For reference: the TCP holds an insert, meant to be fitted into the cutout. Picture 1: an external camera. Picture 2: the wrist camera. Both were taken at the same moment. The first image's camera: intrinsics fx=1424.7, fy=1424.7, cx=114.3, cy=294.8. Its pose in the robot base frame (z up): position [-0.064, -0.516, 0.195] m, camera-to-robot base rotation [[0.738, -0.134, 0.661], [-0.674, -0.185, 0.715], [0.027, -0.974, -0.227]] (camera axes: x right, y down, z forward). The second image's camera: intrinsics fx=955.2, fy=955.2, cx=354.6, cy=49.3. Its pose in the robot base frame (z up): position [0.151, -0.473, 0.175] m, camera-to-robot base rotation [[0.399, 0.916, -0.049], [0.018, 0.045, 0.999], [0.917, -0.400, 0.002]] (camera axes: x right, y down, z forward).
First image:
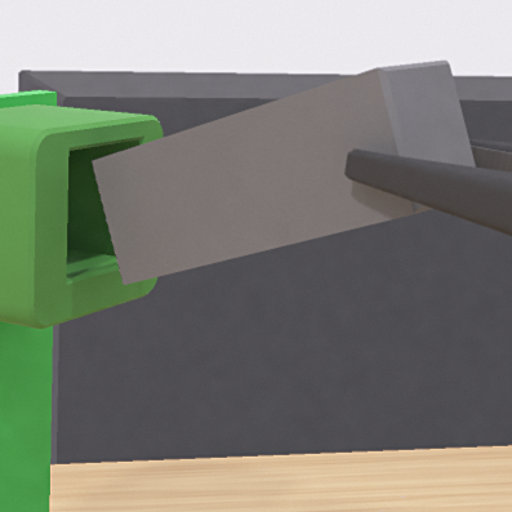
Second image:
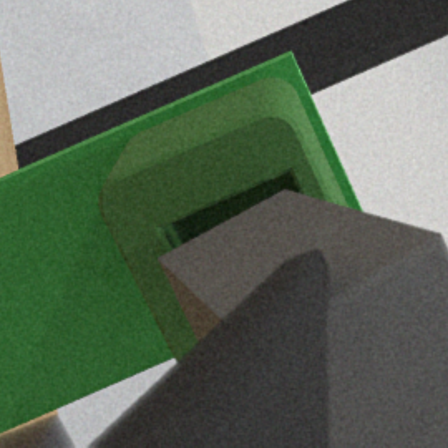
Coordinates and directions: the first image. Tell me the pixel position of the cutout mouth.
(106, 208)
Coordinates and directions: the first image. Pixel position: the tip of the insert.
(143, 215)
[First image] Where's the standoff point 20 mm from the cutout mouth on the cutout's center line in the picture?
(174, 217)
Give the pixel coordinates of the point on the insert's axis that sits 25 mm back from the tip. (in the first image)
(222, 193)
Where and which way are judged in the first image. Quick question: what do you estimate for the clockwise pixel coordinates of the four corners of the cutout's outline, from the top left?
(71, 151), (142, 140), (138, 260), (68, 280)
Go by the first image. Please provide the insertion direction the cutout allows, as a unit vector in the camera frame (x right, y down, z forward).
[-0.83, -0.15, 0.54]
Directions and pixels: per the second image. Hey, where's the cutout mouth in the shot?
(254, 261)
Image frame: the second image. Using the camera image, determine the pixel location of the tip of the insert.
(251, 285)
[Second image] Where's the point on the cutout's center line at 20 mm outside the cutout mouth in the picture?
(251, 298)
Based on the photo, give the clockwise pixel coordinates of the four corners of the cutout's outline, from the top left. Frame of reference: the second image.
(160, 228), (289, 172), (345, 292), (219, 347)
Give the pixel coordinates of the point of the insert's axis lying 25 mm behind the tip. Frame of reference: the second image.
(283, 307)
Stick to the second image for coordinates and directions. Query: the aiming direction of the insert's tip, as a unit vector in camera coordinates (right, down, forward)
[-0.35, 0.06, 0.94]
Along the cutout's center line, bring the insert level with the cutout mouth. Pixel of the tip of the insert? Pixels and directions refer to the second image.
(253, 265)
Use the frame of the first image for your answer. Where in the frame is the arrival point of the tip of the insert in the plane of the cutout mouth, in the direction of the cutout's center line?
(108, 210)
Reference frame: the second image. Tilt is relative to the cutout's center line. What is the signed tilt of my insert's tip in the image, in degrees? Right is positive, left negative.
-15°
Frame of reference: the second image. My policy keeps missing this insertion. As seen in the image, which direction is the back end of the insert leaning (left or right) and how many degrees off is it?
Right, 15 degrees
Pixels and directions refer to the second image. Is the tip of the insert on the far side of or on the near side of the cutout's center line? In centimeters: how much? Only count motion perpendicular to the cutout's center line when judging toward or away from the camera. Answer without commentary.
Far side, 0.12 cm
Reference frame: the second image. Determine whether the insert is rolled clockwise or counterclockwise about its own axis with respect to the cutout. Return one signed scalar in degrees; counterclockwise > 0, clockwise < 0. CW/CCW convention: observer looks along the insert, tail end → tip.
0
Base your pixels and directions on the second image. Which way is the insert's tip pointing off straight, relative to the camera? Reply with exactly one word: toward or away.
away
